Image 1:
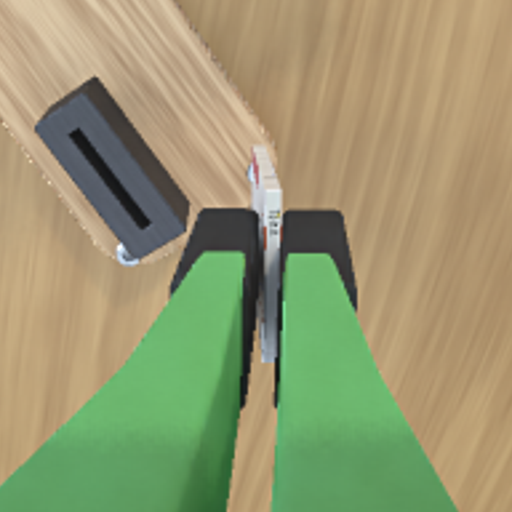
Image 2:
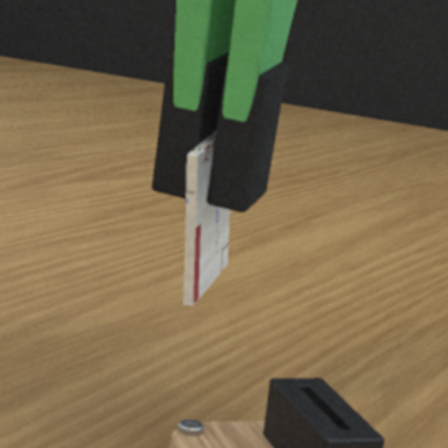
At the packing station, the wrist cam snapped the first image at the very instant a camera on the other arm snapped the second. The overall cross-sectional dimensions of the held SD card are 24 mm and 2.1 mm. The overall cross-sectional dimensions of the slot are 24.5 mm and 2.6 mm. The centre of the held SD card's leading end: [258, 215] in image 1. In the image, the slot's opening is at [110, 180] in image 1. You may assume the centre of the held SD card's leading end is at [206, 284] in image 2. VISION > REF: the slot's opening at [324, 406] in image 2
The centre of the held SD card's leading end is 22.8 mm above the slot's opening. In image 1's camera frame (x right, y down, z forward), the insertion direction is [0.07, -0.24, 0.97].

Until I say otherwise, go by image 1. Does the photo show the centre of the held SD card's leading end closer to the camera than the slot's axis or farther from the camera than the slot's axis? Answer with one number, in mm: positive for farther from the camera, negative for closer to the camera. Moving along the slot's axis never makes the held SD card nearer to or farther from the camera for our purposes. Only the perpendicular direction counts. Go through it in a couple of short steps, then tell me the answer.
Image 1: leading end at [258, 215], slot at [110, 180]
Image 2: leading end at [206, 284], slot at [324, 406]
Let g be the gap along the axis, d the offset away from image 1's camera, and s the offset to the right in image 1
s ≈ 27.5 mm
In image 1 it looks -3.6 mm out along the axis: 0.39 g + 0.9 d - 0.2 s = -3.6
In image 2 it looks 21.9 mm out along the axis: 0.94 g + 0.33 d + 0.12 s = 21.9
Solving: g = 22.5 mm, d = -7.6 mm
Final answer: -7.6
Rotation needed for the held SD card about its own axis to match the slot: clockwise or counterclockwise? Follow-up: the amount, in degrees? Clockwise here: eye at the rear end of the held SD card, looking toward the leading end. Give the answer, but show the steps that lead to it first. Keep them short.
Across its leading end, its midline runs from [252, 215] to [264, 215]
Matched to the slot, that would run from [253, 219] to [263, 212]
So it's rolled about 34° clockwise
Final answer: 34° counterclockwise
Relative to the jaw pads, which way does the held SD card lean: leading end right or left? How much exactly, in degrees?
6° left
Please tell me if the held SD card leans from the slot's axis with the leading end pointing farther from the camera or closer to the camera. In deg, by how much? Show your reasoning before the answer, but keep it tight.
Leading end at [258, 215]
30 mm back along its center line: [271, 275]
If it were straight, that would be at [264, 306]
The difference has a component of 31.2 px closer to the camera
At about 6.62 px/mm, that's 31.2 / 6.62 = 4.7 mm
Its rear end leans asin(4.7 / 30) = 9° that way, so its leading end points farther from the camera
Final answer: 9° farther
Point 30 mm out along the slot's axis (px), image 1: [83, 247]
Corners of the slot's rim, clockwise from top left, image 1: [68, 135], [78, 128], [151, 224], [141, 231]
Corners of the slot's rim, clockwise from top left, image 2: [298, 385], [309, 385], [352, 428], [340, 429]
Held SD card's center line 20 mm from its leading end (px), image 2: [209, 195]
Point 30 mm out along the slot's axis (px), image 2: [344, 272]
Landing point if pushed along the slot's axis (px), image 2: [195, 383]
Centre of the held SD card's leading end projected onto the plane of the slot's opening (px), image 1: [255, 168]
